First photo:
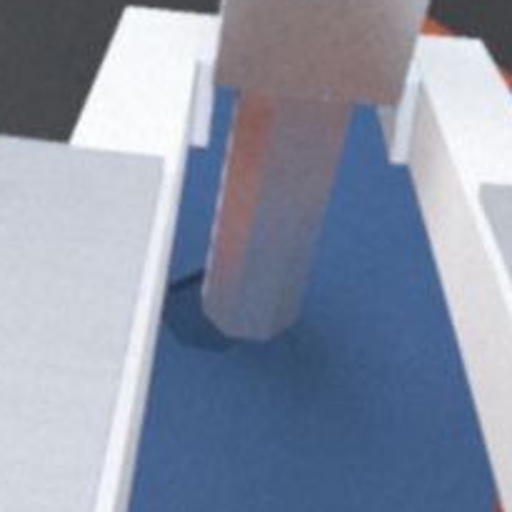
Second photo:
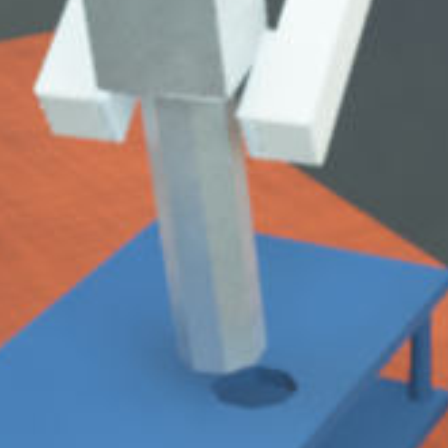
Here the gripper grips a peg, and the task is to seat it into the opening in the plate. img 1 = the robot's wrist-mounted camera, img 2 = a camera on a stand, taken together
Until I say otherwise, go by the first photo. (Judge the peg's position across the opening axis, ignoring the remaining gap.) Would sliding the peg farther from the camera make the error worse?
No

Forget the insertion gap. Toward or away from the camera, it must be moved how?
Away from the camera

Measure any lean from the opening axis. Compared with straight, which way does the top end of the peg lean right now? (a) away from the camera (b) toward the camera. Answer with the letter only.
a

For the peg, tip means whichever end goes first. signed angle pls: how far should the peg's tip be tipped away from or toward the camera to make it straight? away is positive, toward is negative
+5.2°

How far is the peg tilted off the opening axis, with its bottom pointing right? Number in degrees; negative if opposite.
-2.2

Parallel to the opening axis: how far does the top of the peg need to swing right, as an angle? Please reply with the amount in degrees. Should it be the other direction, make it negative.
-2.2
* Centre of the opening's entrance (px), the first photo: x=209, y=310
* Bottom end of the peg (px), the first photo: x=249, y=300
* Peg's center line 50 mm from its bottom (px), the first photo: x=295, y=89
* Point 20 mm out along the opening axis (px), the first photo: x=216, y=247
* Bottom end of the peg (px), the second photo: x=222, y=350
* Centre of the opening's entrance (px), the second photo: x=254, y=387
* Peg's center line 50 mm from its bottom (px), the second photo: x=191, y=116
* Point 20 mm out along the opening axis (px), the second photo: x=250, y=295
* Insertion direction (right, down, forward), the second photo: [-0.06, 0.85, 0.53]
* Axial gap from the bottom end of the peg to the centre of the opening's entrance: 6.7 mm
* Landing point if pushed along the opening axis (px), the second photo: x=224, y=379
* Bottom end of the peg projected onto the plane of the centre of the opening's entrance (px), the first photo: x=246, y=320
